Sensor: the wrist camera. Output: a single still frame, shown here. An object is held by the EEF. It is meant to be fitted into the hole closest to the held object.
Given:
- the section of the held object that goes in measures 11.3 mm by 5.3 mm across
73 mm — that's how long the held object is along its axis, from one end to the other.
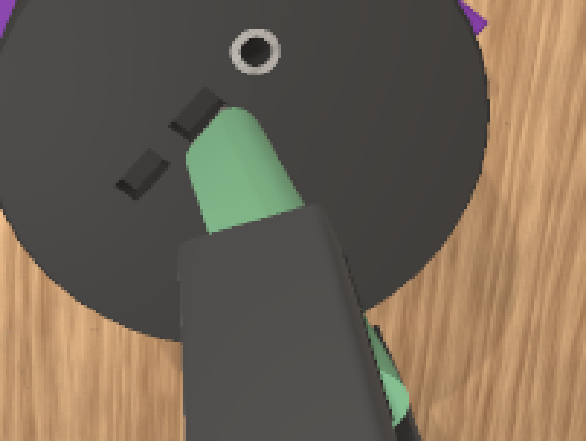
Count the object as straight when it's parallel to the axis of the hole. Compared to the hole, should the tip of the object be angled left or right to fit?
Right.

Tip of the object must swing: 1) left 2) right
2

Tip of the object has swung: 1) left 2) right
1

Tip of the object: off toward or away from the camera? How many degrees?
Toward, 3.0°

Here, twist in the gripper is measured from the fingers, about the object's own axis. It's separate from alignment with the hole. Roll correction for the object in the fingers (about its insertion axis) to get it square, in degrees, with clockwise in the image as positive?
27.4°

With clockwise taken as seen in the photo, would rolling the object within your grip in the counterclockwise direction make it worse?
Yes

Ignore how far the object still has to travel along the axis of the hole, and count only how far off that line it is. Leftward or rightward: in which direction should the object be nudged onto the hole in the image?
Leftward

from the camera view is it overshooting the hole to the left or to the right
to the right

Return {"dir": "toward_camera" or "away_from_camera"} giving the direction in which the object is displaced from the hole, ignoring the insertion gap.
{"dir": "toward_camera"}

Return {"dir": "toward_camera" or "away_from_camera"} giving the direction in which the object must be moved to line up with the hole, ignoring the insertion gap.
{"dir": "away_from_camera"}
